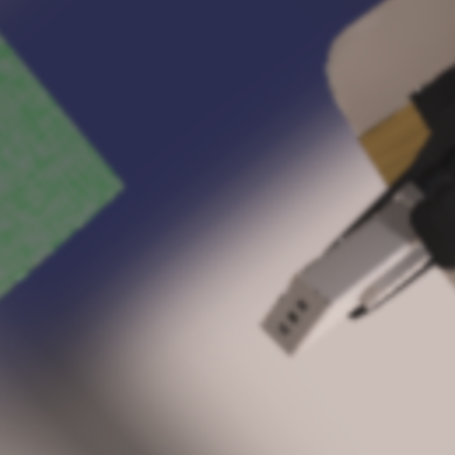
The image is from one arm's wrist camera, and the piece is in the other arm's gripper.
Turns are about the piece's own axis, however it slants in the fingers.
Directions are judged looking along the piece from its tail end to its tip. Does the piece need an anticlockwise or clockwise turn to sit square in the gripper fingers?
Anticlockwise
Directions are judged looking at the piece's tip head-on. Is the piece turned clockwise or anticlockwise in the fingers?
Anticlockwise
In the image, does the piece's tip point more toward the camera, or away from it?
Toward
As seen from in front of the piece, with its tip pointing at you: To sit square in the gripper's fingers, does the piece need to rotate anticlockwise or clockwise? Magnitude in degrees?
18 degrees clockwise
